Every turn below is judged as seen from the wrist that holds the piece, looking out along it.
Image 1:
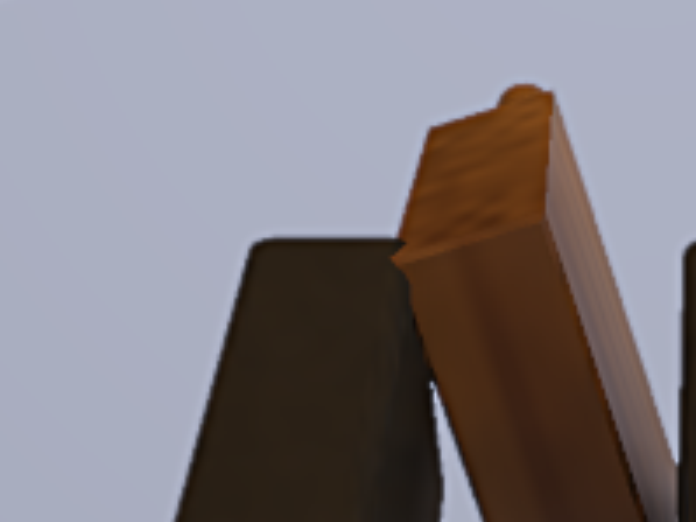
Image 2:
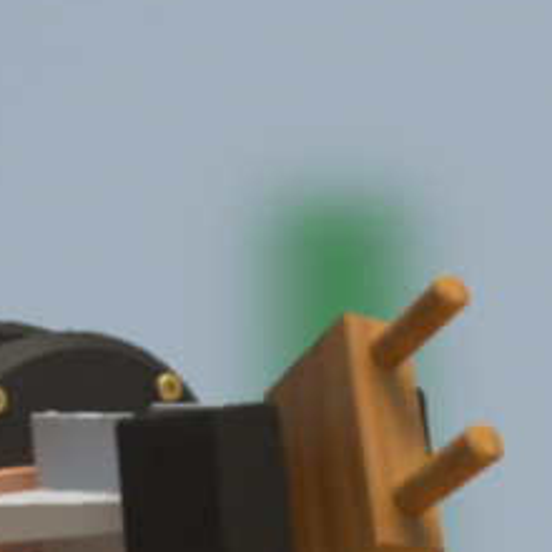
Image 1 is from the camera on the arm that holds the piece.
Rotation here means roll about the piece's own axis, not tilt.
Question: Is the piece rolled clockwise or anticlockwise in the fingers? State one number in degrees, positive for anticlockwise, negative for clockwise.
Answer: 17
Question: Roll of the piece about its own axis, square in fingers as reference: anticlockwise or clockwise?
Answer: anticlockwise
